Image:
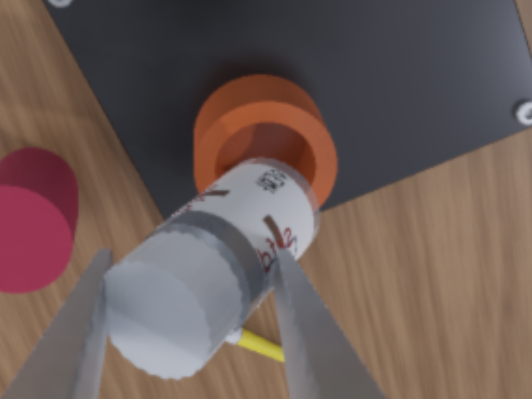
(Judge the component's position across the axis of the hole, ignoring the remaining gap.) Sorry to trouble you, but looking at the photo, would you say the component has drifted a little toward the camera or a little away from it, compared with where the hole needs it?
away
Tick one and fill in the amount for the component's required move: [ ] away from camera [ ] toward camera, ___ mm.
Toward camera, 1.0 mm
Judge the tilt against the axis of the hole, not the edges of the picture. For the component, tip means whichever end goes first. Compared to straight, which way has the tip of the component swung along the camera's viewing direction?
Away from the camera
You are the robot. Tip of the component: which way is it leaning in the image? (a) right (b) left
a
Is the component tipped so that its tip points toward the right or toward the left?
Its tip points toward the right.
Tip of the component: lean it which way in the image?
Left
